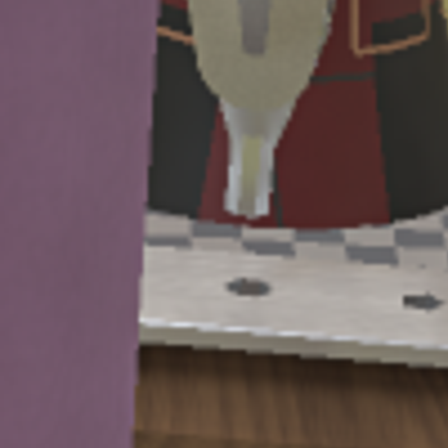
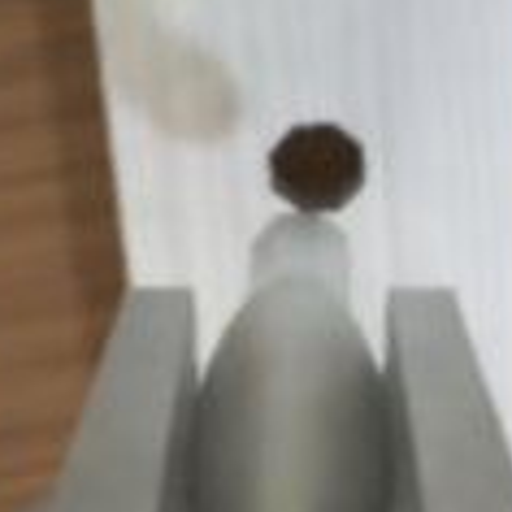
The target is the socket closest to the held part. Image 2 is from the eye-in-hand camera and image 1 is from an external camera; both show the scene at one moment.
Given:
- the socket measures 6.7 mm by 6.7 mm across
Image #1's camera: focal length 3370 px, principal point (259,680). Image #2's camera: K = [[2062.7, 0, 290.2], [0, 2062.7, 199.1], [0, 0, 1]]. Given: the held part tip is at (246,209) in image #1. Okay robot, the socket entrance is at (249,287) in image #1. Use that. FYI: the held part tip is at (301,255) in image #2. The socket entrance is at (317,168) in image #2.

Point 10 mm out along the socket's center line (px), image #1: (253,223)
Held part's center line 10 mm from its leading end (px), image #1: (253,143)
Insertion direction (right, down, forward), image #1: [-0.06, 0.87, 0.48]
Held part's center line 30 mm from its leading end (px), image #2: (289,491)
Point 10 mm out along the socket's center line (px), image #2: (318,226)
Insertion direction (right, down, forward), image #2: [0.00, -0.39, 0.92]
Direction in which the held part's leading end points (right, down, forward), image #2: [0.03, -0.36, 0.93]
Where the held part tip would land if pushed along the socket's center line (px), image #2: (301,184)
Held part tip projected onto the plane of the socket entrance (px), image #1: (242,284)

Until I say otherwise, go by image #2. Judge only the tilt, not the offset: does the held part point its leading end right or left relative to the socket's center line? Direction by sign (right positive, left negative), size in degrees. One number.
+1

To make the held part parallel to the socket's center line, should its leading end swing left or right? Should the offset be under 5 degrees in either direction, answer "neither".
neither

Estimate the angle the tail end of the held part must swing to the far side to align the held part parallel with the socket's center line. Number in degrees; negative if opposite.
+1

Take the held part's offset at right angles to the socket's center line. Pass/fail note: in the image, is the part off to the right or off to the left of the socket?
Off to the left

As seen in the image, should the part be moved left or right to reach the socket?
Right

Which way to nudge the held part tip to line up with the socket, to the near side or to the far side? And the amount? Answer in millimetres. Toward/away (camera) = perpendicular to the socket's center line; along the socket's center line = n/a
Near side, 1.2 mm

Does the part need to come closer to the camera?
Yes.
